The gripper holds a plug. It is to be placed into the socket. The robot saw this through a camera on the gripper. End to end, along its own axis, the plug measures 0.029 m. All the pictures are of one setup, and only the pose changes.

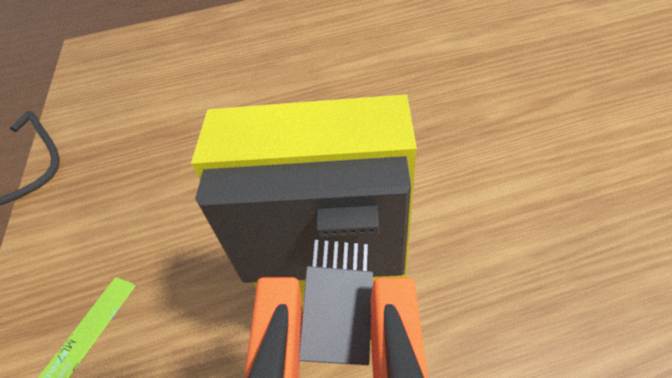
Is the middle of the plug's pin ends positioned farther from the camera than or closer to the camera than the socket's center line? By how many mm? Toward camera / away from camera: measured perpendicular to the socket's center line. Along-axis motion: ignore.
5.1 mm closer

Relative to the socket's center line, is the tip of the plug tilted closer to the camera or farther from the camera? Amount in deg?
20° closer

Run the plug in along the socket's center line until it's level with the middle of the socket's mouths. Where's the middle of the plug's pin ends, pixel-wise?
(340, 221)

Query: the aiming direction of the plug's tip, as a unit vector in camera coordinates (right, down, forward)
[0.06, -0.94, 0.34]

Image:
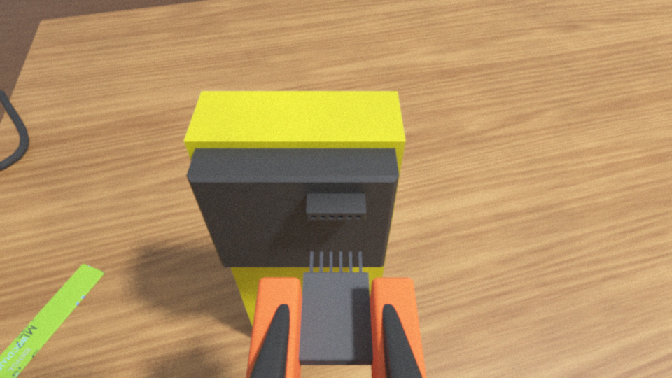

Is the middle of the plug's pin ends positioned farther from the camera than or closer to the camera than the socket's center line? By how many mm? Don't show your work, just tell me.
0.0 mm

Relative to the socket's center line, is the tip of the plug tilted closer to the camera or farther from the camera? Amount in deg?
0°

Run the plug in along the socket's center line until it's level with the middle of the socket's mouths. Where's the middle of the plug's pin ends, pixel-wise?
(336, 217)

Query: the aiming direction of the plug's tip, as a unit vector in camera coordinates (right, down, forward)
[0.00, -0.75, 0.66]

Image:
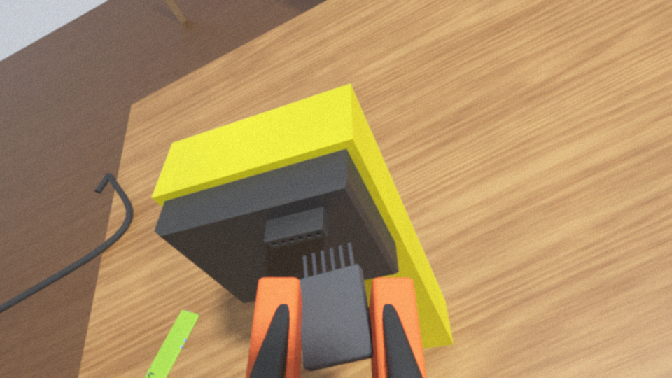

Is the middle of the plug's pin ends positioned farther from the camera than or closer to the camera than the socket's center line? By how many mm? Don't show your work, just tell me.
1.2 mm farther

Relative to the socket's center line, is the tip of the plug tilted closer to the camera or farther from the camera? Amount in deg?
4° closer

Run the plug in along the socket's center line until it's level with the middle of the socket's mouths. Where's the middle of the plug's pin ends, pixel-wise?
(327, 243)

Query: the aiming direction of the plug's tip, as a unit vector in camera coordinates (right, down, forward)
[-0.12, -0.80, 0.59]

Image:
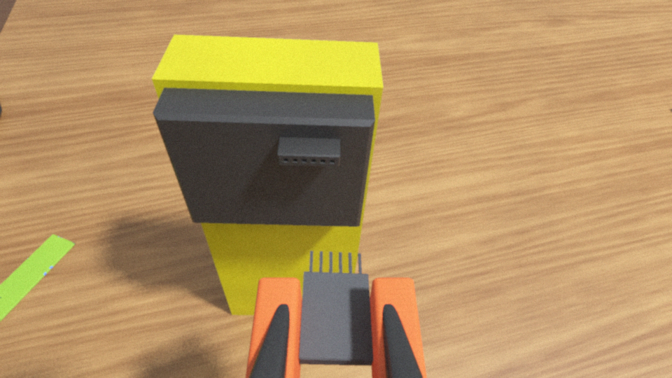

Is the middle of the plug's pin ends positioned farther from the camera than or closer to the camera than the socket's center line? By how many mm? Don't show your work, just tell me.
13.2 mm farther

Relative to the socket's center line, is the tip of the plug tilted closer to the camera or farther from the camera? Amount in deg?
1° farther

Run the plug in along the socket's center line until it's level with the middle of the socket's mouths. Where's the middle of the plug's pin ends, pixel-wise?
(335, 193)

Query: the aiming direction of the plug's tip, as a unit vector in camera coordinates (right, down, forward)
[0.00, -0.74, 0.67]

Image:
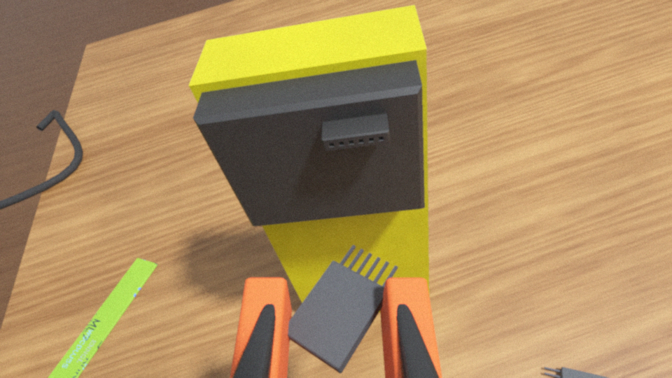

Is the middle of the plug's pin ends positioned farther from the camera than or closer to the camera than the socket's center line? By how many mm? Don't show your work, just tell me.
21.4 mm farther

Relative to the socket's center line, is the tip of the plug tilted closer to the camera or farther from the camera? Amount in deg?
5° closer

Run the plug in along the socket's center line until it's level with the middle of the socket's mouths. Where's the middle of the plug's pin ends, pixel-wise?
(370, 195)

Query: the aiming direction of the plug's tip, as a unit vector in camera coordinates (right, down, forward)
[0.56, -0.70, 0.45]

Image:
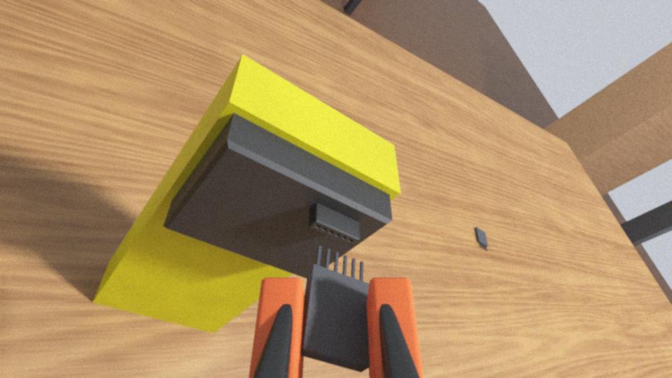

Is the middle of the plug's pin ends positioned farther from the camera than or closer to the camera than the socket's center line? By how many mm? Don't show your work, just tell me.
12.2 mm closer

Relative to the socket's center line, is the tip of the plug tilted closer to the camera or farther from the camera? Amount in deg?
3° farther

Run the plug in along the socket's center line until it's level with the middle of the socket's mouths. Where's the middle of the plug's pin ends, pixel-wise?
(340, 209)

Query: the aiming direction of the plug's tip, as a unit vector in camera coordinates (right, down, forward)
[0.07, -0.71, 0.70]

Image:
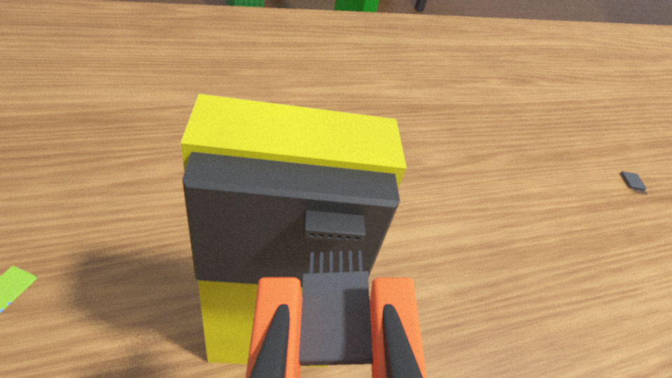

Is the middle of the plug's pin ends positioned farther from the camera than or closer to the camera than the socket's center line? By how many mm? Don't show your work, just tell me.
1.9 mm closer

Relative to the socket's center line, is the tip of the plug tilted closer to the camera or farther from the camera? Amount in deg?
3° closer

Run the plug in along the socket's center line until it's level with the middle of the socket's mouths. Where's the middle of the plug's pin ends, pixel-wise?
(335, 232)

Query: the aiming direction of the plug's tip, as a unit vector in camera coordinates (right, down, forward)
[0.00, -0.75, 0.66]
